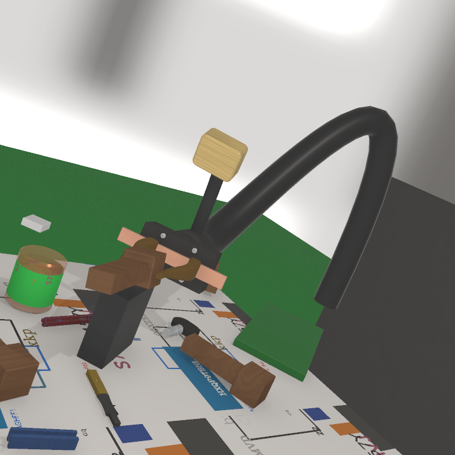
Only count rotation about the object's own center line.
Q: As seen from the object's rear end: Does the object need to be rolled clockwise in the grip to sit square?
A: No
